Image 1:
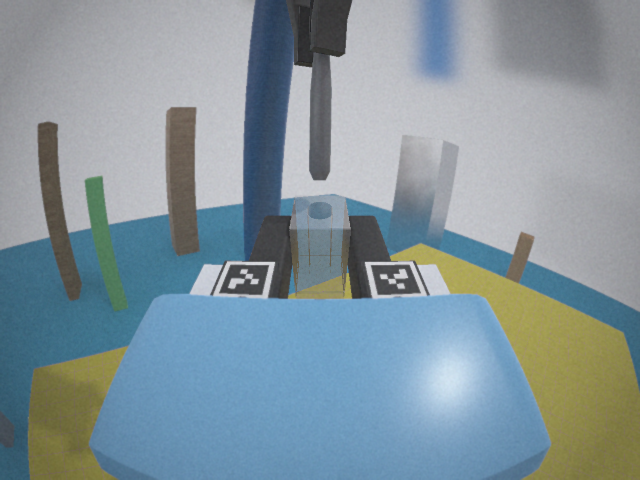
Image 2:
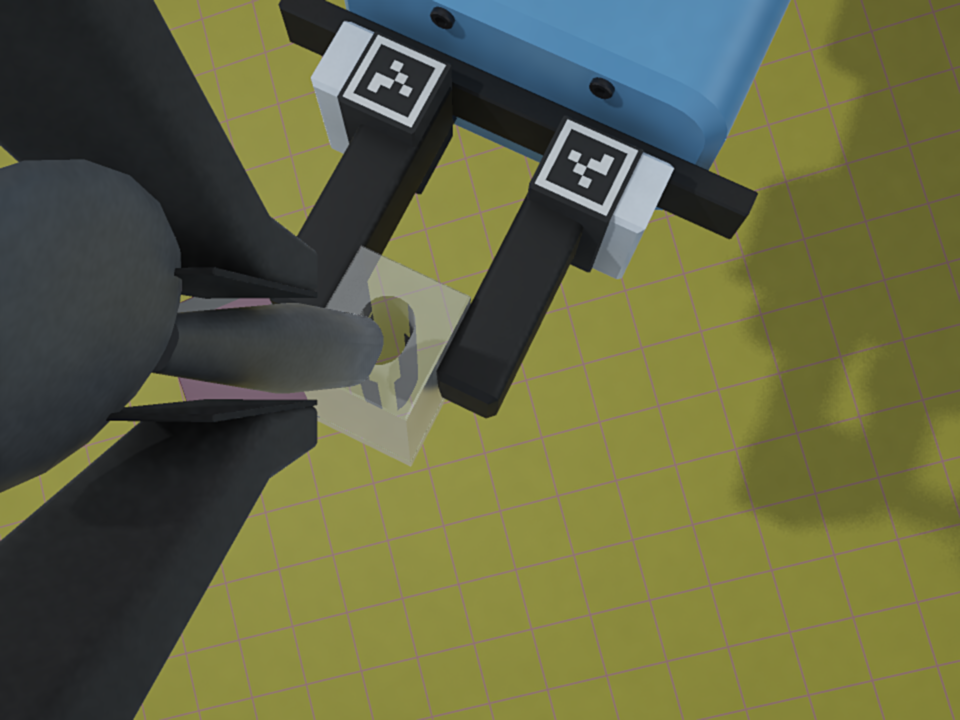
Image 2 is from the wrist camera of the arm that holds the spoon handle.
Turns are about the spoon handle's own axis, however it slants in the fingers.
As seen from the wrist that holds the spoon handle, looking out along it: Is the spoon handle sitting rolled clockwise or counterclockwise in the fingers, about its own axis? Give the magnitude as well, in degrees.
Clockwise, 27 degrees
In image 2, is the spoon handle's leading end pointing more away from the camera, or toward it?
Away
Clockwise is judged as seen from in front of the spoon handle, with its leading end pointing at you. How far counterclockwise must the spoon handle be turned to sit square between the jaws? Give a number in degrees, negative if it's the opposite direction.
-27
